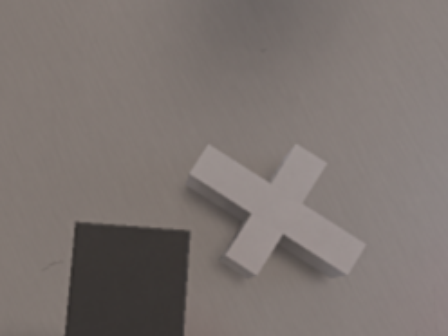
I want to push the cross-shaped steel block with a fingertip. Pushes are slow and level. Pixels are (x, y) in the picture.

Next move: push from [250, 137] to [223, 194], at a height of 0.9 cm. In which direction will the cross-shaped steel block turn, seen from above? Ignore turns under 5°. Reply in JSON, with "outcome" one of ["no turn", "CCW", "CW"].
{"outcome": "CCW"}
